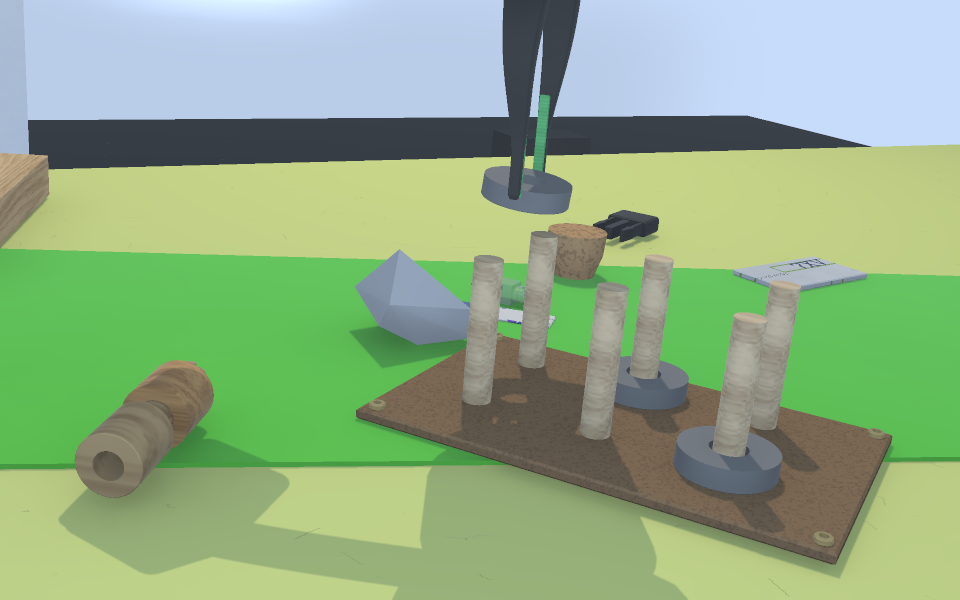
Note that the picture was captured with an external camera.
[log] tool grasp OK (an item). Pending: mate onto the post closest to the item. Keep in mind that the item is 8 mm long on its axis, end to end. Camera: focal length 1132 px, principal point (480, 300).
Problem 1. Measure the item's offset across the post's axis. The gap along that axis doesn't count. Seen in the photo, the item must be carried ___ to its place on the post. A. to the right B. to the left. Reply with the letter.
A

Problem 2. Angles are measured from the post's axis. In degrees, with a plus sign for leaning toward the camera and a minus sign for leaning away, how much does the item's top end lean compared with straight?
+3°

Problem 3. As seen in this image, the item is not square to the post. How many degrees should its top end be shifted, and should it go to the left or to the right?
5 degrees, to the left

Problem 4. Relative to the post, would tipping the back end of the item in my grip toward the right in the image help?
No
